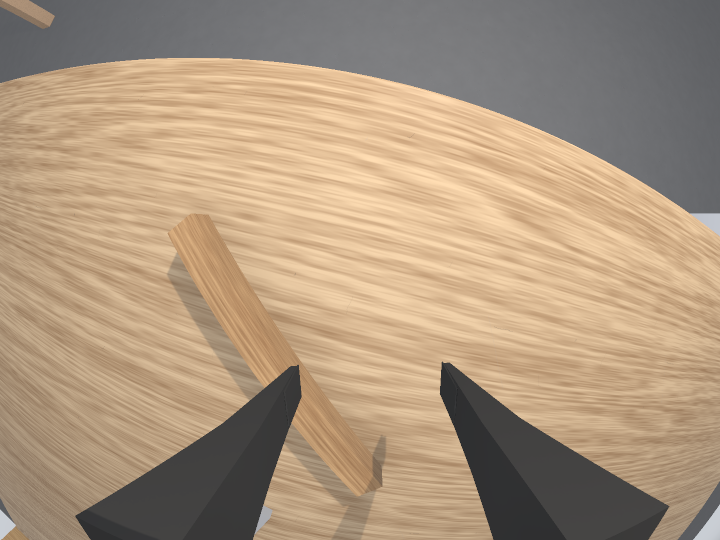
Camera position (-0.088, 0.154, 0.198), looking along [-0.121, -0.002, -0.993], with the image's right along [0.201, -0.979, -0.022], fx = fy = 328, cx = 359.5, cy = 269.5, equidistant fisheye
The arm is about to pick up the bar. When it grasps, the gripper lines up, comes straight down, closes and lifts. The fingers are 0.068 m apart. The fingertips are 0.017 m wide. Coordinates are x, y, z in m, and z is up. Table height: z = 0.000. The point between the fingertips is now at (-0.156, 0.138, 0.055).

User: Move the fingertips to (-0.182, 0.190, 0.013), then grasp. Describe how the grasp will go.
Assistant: It's held firmly, and lifts cleanly.

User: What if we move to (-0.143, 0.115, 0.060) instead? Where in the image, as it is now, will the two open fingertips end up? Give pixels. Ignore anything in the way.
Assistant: (352, 371) and (496, 363)

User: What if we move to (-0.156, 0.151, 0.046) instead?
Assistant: (279, 367) and (413, 366)

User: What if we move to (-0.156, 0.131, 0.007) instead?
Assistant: (327, 350) and (436, 347)

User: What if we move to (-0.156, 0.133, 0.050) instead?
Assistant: (312, 379) and (448, 375)

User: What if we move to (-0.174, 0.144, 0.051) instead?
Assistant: (286, 404) and (419, 404)

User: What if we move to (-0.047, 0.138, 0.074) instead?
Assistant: (340, 139) and (509, 142)

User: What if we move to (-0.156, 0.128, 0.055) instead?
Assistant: (322, 385) and (461, 380)
